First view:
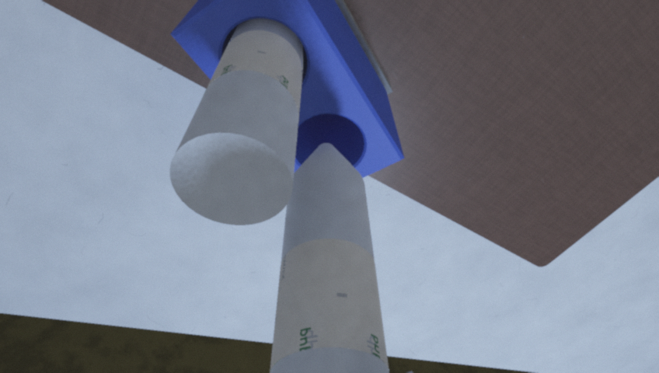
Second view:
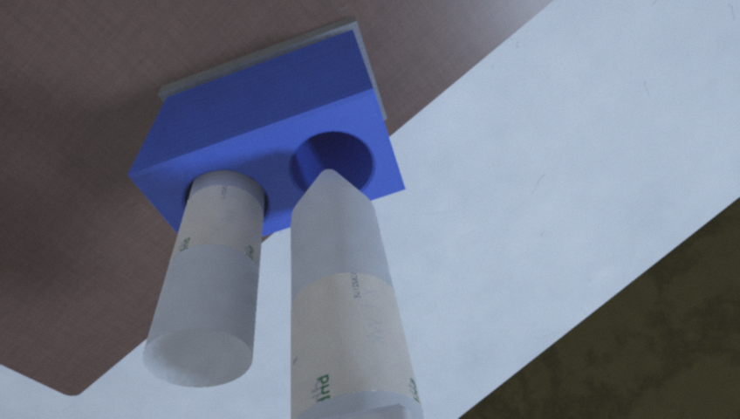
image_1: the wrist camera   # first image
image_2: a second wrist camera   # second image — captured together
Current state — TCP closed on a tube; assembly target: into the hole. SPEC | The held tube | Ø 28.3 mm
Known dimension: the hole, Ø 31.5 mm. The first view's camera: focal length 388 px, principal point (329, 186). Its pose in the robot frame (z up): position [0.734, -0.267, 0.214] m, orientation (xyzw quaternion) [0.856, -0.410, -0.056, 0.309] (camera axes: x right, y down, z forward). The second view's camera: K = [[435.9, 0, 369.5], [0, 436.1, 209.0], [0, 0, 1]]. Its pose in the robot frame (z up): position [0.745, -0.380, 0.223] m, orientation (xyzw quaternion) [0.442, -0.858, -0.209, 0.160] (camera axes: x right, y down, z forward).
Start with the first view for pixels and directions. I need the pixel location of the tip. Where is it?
(326, 149)
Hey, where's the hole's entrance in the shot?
(328, 147)
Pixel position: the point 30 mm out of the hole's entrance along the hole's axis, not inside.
(329, 193)
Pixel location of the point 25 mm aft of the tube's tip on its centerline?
(326, 188)
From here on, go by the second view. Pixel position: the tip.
(328, 176)
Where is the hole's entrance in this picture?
(332, 169)
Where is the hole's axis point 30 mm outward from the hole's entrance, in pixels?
(339, 219)
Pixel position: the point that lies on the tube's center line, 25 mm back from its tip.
(333, 219)
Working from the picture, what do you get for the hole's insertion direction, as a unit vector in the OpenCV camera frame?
[-0.14, -0.63, 0.77]
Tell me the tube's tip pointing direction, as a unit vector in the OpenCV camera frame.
[-0.14, -0.63, 0.77]
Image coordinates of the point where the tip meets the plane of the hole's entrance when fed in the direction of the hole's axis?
(328, 170)
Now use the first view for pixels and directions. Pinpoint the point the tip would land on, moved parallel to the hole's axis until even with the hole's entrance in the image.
(326, 143)
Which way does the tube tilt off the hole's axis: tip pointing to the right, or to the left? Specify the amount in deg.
0°
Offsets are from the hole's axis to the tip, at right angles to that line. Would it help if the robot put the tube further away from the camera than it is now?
Yes
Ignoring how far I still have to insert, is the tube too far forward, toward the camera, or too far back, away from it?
It's too far forward.
